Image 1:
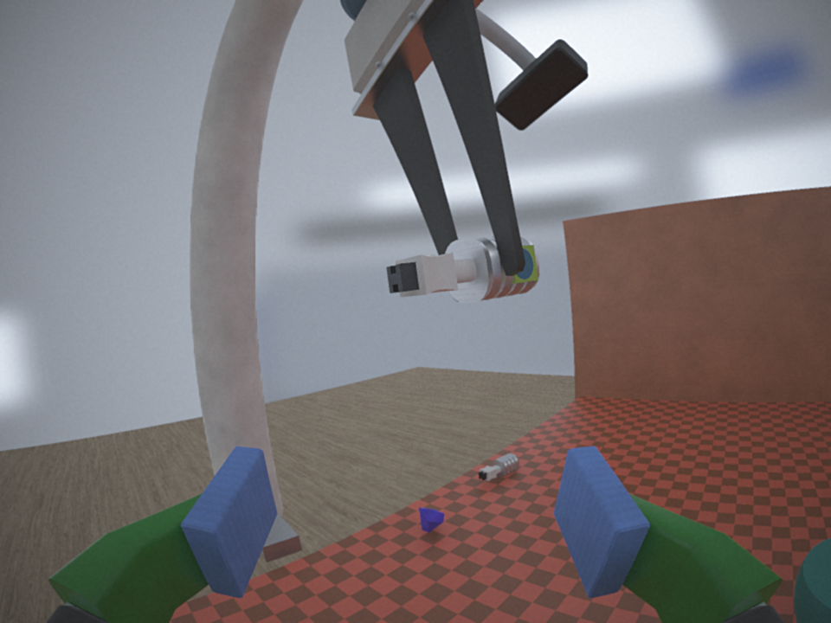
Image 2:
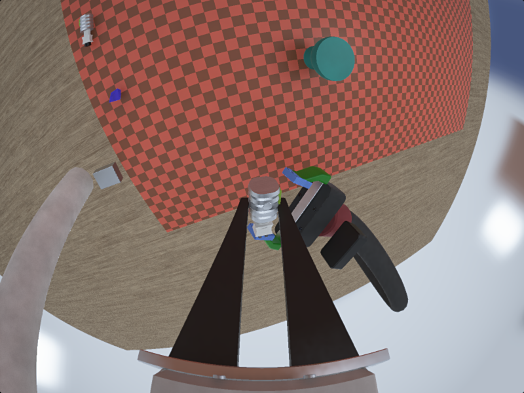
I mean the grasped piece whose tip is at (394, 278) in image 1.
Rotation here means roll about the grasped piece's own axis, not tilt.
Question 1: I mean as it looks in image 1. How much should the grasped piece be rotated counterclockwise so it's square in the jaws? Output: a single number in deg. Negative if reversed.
+15
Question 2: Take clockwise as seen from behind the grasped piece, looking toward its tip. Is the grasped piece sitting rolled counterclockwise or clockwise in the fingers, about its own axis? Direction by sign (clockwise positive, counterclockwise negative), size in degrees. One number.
-15
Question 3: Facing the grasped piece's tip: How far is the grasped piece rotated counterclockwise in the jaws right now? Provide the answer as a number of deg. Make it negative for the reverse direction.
-15
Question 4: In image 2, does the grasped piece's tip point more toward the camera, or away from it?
away
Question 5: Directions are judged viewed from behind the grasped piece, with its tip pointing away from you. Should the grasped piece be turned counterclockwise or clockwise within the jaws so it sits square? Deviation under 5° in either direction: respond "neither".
clockwise
